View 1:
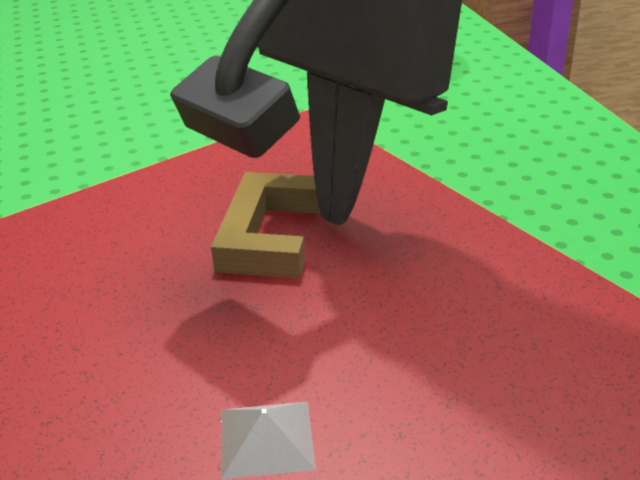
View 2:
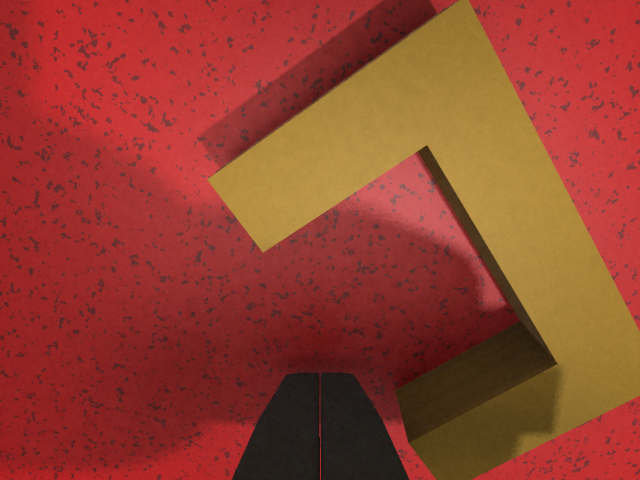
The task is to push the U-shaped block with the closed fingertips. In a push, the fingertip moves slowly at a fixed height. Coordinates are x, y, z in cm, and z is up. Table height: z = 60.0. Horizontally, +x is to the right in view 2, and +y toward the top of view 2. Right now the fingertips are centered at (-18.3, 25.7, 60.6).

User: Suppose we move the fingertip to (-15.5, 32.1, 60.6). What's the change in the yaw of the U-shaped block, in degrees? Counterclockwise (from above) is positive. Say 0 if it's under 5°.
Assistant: -17

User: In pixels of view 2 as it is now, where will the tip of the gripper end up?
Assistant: (468, 100)

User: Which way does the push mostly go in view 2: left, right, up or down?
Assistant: up
